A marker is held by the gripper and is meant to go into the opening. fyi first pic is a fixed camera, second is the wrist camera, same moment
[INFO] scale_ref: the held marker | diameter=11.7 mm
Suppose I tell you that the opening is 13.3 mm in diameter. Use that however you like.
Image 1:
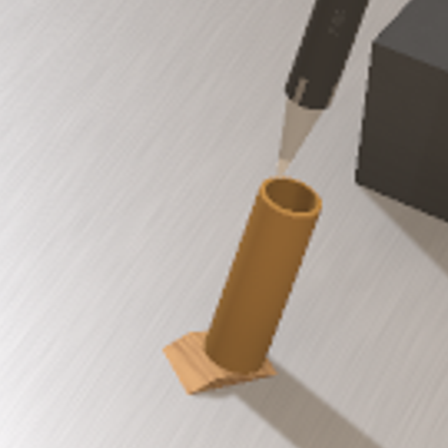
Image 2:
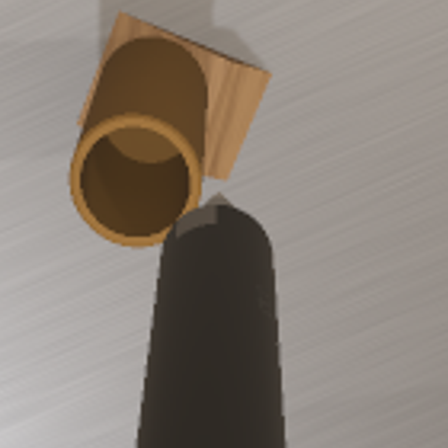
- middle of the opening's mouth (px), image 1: [291, 195]
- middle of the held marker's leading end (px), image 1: [278, 177]
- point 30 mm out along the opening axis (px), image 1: [327, 98]
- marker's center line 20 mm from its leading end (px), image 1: [302, 111]
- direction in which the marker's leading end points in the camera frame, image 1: [-0.20, 0.85, 0.49]
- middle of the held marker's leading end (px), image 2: [219, 197]
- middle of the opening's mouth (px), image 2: [135, 182]
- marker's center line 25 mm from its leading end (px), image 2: [217, 261]
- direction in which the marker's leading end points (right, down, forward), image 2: [-0.03, -0.50, 0.87]
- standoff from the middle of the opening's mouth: 9.8 mm
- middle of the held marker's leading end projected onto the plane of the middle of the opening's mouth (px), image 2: [219, 176]
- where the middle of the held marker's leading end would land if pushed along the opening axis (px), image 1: [267, 208]
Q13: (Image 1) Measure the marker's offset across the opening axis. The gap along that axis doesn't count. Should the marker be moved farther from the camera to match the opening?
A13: Yes
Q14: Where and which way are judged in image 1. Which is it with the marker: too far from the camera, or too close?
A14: Too close to the camera, 9.2 mm.
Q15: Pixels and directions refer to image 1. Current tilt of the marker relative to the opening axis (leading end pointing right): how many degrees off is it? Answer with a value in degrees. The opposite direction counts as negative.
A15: 0
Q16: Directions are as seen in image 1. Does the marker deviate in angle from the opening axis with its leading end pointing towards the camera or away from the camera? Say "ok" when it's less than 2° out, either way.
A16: ok
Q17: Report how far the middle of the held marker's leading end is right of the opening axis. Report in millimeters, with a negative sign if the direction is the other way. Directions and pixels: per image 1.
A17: -4.4
